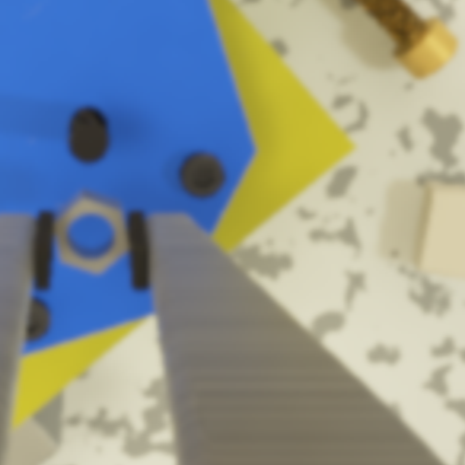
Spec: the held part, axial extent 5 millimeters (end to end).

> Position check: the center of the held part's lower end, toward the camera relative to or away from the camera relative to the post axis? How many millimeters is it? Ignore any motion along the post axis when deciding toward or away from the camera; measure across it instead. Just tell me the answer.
12 mm away
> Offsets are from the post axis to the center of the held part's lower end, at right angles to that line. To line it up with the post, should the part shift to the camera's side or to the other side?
the camera's side
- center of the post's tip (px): [88, 144]
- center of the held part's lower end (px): [91, 225]
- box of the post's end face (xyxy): [68, 123, 109, 164]
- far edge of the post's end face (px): [88, 164]
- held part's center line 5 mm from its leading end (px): [91, 236]
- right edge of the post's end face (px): [109, 144]
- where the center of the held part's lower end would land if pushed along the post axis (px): [91, 225]
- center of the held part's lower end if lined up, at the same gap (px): [88, 144]
